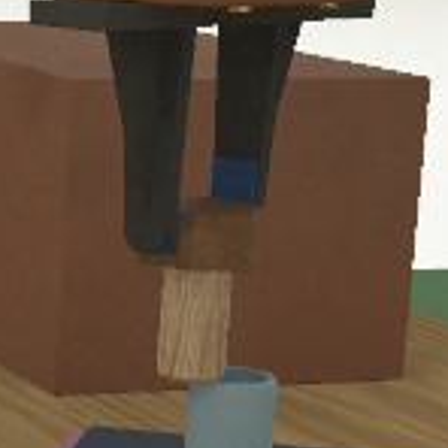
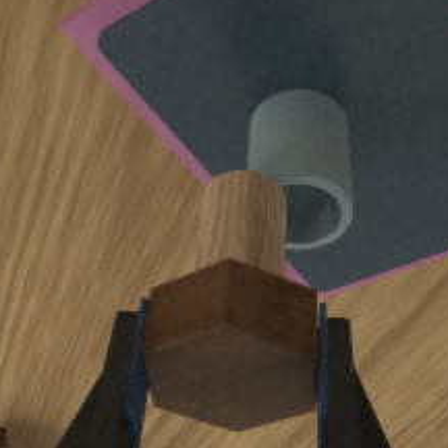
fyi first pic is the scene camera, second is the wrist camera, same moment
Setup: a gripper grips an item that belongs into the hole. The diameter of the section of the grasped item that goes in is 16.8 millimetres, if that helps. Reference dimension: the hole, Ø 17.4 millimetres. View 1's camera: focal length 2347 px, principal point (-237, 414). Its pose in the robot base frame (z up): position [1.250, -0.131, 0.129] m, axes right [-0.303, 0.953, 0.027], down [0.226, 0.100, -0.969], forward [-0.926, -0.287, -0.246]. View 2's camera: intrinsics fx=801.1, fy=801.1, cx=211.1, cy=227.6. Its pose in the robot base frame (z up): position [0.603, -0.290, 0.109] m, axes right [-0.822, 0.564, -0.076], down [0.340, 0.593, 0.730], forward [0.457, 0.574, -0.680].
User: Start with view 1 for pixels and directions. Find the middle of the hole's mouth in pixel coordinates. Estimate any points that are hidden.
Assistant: (233, 375)
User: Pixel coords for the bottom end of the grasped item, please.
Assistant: (190, 376)
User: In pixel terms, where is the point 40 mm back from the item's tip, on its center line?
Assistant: (201, 219)
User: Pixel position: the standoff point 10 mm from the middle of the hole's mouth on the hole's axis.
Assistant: (236, 337)
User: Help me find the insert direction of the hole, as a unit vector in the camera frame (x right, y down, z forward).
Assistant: [-0.03, 0.97, 0.25]
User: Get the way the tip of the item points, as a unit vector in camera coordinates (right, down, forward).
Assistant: [-0.03, 0.97, 0.25]
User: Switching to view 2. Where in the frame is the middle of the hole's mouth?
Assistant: (298, 215)
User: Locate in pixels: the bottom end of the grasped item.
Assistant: (244, 196)
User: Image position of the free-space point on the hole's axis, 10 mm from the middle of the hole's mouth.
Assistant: (298, 252)
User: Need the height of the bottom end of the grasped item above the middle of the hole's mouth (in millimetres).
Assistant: 0.1 mm
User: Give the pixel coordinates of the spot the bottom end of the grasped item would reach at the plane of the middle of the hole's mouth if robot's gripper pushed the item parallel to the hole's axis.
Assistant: (244, 196)
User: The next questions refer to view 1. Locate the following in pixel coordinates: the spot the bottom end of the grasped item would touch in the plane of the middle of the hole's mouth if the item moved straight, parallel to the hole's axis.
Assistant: (190, 377)
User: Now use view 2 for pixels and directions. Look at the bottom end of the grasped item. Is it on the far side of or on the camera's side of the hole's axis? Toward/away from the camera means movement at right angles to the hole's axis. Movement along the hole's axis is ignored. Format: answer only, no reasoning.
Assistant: camera's side
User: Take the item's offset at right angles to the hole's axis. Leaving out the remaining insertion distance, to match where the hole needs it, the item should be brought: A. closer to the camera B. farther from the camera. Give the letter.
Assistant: B
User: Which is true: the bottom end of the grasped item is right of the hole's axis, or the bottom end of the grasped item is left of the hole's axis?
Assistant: left
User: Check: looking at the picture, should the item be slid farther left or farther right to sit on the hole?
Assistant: Farther right
